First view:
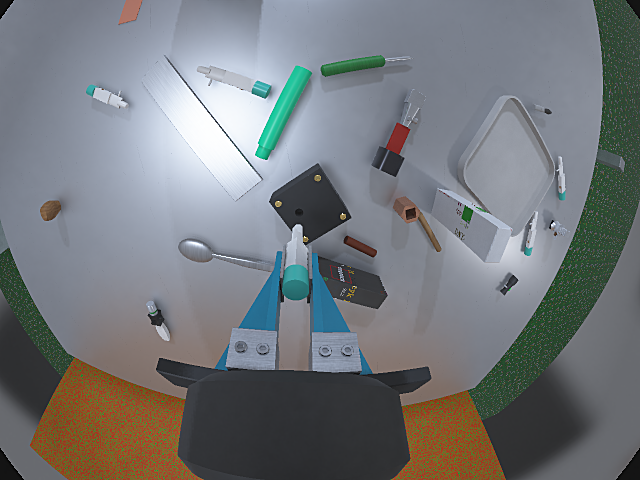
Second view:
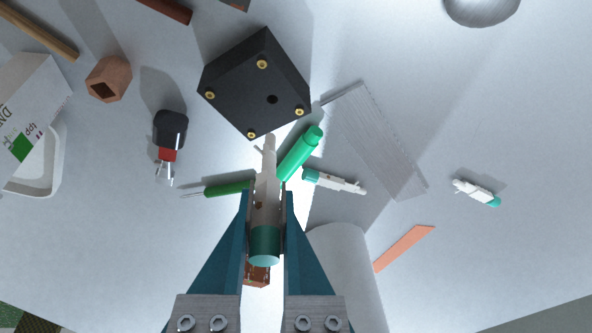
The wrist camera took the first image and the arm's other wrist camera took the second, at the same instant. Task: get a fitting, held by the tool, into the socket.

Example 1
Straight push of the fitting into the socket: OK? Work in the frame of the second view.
Yes. It's lined up and straight, so slide it straight in.
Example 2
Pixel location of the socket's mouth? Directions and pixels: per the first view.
(299, 212)
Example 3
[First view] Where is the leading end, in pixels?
(298, 227)
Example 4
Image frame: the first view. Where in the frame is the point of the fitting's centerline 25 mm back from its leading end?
(297, 245)
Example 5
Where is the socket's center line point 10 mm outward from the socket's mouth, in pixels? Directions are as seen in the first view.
(298, 217)
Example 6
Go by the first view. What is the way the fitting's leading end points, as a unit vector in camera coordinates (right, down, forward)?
[-0.06, -0.44, 0.90]
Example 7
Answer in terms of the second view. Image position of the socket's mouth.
(272, 99)
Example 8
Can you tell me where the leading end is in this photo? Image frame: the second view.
(270, 135)
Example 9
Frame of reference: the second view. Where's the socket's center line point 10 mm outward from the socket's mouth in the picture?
(271, 110)
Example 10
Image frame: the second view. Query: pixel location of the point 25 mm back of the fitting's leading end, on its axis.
(268, 173)
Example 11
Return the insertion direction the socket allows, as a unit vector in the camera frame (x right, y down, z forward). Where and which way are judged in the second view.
[-0.02, -0.78, 0.63]
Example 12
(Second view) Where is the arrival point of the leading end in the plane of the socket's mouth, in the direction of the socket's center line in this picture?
(272, 99)
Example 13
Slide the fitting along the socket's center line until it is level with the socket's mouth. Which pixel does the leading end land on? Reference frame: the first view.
(299, 212)
